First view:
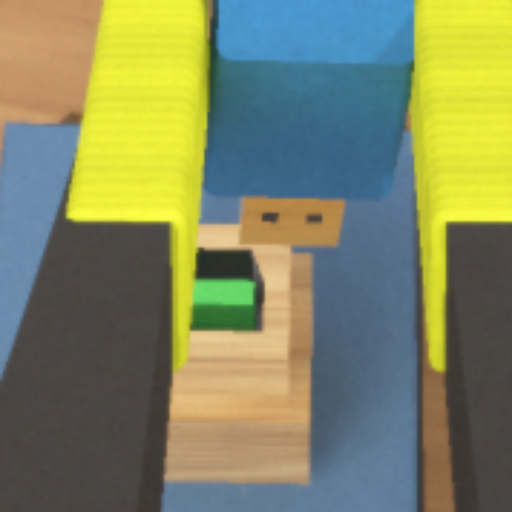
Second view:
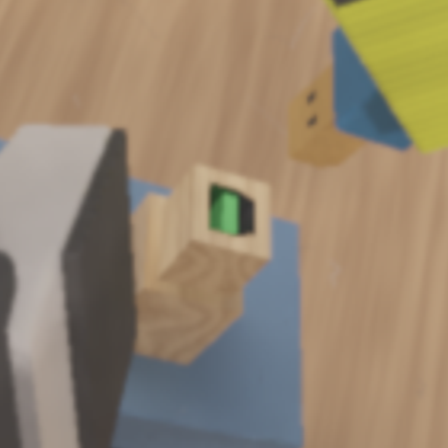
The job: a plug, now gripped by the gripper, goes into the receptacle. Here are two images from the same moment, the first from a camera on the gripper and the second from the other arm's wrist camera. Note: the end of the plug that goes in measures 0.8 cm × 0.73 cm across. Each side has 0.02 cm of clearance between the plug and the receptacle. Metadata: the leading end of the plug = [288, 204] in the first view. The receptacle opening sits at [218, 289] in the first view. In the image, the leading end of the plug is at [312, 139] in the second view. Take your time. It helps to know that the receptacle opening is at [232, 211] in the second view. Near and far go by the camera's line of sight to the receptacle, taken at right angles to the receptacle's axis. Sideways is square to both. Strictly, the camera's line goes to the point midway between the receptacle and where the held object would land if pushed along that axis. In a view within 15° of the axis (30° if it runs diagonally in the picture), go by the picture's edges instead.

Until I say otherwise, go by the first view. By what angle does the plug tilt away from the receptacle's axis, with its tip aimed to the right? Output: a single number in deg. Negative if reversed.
-4
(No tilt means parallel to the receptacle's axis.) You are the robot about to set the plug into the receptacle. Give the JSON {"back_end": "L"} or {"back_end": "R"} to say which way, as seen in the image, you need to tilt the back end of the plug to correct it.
{"back_end": "L"}
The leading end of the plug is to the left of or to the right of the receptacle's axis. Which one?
Right
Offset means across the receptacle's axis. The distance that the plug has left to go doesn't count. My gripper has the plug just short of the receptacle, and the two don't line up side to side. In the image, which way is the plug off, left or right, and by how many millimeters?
Right, 6 mm
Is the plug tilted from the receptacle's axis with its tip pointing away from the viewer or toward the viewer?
Toward
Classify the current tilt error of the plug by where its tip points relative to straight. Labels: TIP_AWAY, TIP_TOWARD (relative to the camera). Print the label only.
TIP_TOWARD
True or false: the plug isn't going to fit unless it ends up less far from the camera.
False
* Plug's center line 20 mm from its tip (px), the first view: [303, 95]
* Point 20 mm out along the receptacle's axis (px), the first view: [212, 211]
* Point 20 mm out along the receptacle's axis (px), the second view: [297, 138]
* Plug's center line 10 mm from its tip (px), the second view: [357, 100]
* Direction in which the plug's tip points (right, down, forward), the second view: [-0.50, 0.59, 0.64]
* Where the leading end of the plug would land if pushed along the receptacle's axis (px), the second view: [216, 246]
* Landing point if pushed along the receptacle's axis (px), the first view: [290, 317]
